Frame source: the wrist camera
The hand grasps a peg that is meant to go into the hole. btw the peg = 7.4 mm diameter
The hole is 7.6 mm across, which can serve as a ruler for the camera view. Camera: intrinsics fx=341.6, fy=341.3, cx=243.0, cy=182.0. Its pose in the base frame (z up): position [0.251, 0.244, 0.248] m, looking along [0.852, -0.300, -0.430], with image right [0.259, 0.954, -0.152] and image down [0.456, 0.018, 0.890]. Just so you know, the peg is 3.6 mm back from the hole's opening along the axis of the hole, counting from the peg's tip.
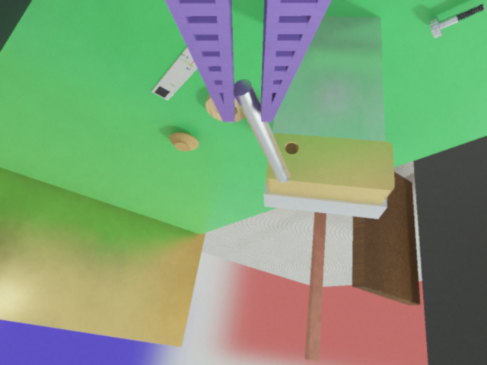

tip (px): [283, 176]
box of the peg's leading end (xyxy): [276, 170, 290, 182]
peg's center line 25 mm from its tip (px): [273, 154]
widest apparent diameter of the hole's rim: 13 px
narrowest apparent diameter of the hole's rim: 11 px
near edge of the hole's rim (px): [291, 153]
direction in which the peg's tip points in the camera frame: [0.30, 0.41, 0.86]
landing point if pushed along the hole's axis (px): [283, 179]
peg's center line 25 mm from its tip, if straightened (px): [284, 152]
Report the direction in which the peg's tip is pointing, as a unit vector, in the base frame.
[1.00, 0.03, -0.06]
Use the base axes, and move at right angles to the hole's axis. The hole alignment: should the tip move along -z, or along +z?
-z
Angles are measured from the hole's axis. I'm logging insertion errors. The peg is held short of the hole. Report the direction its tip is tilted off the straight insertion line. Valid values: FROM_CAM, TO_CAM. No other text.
FROM_CAM
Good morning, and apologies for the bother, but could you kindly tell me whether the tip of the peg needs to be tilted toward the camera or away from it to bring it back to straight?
Toward
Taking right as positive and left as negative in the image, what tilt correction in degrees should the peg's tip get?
-12°
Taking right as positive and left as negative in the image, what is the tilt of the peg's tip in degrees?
12°
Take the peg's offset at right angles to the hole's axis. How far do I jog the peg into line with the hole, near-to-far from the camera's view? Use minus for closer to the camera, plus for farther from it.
+20.9 mm
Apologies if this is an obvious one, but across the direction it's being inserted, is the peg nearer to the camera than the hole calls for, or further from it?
nearer
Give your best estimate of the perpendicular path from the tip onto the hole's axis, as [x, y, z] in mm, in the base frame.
[0.5, 2.7, -21.0]
